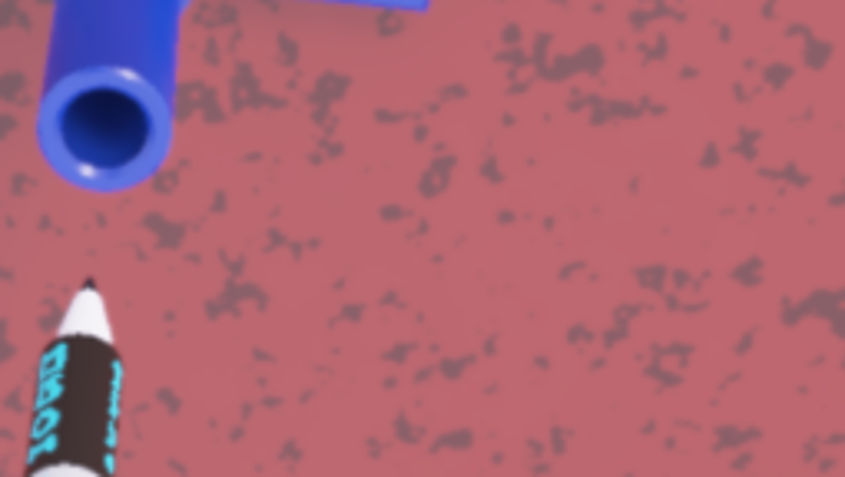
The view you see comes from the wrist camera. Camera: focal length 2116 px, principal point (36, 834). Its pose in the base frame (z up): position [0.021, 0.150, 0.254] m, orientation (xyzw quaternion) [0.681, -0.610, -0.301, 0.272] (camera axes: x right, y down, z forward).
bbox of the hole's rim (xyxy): [59, 91, 148, 172]

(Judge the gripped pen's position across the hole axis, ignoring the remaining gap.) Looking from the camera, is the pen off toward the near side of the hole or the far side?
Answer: Near side
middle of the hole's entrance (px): (104, 132)
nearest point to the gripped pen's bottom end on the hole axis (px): (86, 297)

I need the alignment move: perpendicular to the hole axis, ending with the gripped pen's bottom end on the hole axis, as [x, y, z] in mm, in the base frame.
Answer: [-1.9, 0.2, 0.0]
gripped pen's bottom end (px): (90, 279)
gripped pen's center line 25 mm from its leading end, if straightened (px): (71, 454)
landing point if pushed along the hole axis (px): (107, 115)
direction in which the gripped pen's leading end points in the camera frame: [0.08, -0.74, 0.67]
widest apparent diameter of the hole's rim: 89 px
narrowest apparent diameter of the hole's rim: 81 px
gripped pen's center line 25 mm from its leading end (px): (71, 454)

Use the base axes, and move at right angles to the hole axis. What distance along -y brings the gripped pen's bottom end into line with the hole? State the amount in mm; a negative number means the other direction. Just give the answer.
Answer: -0.2
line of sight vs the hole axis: 29 degrees

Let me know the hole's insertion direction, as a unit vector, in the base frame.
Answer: [0.00, 0.00, -1.00]
